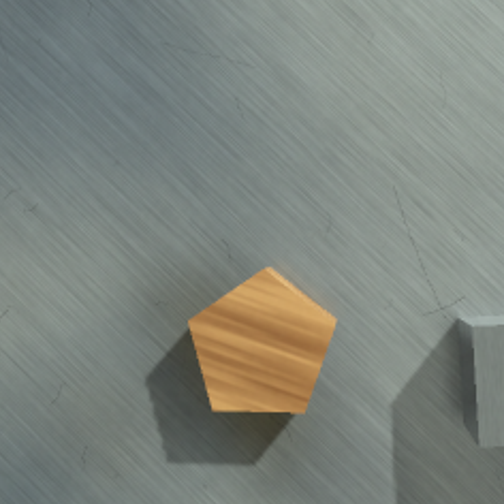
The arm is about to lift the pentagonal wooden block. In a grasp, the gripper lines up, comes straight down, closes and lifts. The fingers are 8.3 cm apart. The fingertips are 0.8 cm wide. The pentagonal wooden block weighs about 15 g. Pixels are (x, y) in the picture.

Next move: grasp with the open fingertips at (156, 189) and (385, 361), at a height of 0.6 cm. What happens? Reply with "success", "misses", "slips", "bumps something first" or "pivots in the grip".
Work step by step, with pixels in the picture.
Way in: clear.
The fingers overlap it by 1.7 cm from their tips.
Width at the pads: 2.7 cm
Once gripped, the pads press on it about 20° from head-on.
Weight: about 15 g
Center of mass: (264, 343), 1.6 cm horizontally from the middle of where it's gripped
The pads can hold that.
Answer: success
